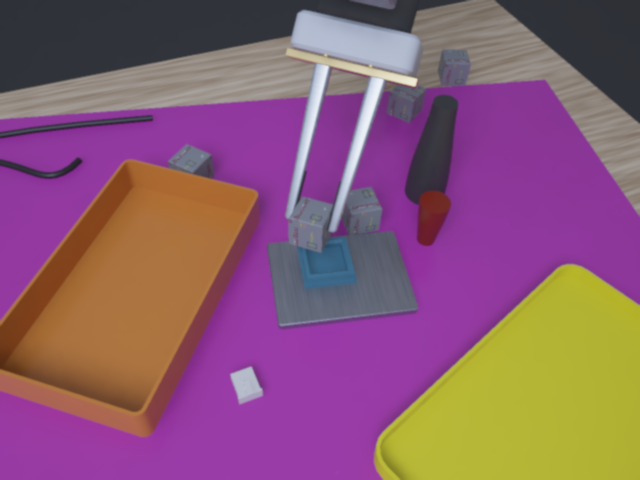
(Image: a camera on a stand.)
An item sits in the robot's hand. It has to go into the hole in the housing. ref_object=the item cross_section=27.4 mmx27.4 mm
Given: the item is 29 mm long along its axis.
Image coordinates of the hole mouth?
(326, 256)

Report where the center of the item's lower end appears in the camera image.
(311, 237)

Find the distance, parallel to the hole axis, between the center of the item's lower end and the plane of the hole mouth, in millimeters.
11.5 mm

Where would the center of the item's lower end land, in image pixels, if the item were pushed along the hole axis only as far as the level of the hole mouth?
(310, 246)

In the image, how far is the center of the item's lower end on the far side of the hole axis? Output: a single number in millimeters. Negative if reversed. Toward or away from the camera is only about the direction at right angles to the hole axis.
9.1

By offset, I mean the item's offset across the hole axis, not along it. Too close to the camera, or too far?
Too far.

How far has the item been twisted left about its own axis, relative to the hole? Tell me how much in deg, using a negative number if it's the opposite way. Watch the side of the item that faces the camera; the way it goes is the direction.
30

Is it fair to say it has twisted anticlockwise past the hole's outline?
No

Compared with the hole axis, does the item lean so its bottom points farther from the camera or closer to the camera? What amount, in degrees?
5 deg closer

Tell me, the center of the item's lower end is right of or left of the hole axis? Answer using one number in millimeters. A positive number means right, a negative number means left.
-13.5

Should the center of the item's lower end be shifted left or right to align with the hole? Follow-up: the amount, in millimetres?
13.5 mm right
